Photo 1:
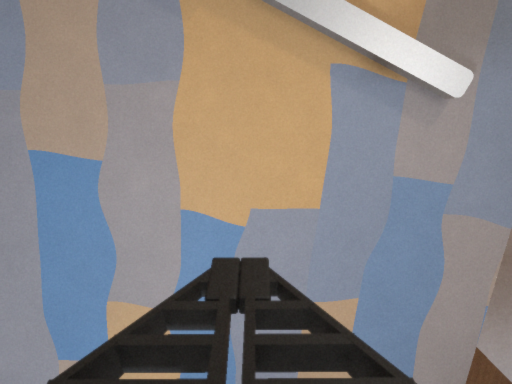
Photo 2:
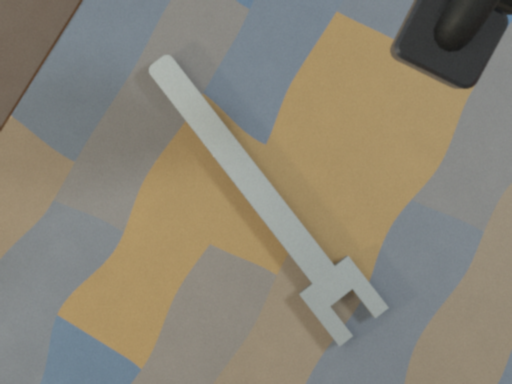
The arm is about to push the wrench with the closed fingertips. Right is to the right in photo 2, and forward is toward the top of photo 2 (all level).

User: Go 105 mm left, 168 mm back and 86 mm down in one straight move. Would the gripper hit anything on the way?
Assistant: No
